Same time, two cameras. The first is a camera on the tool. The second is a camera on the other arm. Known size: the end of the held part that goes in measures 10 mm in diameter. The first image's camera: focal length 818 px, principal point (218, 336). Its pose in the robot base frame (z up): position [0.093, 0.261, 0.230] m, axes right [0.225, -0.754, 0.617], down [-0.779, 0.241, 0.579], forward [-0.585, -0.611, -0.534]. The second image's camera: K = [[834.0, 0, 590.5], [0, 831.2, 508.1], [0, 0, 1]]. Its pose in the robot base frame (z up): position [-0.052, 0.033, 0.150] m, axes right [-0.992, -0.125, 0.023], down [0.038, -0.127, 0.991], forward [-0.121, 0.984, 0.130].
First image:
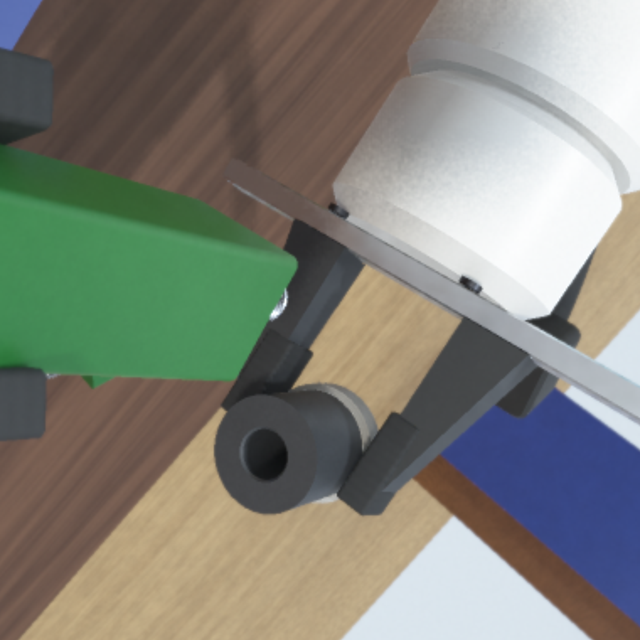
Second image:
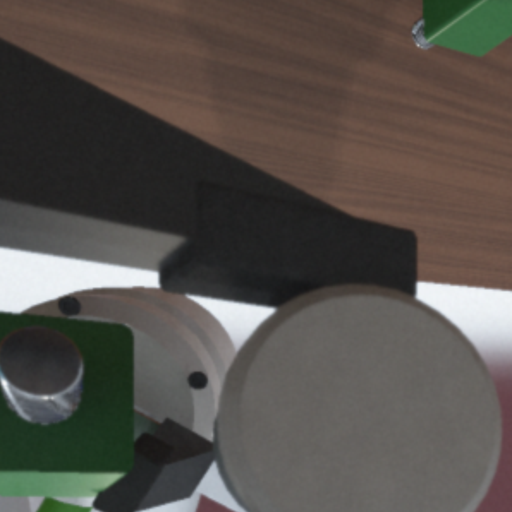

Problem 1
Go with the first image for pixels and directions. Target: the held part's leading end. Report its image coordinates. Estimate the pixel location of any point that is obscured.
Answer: (265, 297)
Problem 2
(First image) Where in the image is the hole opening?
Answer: (263, 454)
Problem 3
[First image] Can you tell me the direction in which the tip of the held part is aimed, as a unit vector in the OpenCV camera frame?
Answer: [0.47, 0.03, 0.88]
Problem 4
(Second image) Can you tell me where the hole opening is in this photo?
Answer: (316, 443)
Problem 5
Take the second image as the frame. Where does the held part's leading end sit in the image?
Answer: (40, 361)
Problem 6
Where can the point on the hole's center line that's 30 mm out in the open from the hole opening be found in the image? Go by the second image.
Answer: (281, 455)
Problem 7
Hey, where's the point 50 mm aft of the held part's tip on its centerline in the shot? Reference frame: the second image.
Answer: (45, 421)
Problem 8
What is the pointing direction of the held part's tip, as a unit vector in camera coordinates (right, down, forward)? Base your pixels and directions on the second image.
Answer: [0.54, -0.07, -0.84]
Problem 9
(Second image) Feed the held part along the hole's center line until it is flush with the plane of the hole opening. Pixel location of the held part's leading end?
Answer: (29, 345)
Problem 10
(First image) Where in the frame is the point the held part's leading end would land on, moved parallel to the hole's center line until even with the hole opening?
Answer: (296, 300)
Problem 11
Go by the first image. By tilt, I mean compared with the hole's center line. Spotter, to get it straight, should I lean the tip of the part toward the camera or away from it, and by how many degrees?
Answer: Toward the camera, 5°
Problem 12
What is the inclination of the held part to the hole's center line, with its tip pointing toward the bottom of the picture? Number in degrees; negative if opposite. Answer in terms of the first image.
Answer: 1
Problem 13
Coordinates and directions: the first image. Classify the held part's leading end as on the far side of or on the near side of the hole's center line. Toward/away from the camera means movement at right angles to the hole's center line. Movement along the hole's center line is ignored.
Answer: near side
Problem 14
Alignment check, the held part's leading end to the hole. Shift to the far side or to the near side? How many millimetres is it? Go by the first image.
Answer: far side, 10.8 mm
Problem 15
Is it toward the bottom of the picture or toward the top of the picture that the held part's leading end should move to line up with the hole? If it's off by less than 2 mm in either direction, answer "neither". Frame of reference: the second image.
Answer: down
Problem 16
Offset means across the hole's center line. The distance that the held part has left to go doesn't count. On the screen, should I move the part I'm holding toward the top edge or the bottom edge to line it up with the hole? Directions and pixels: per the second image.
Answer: bottom
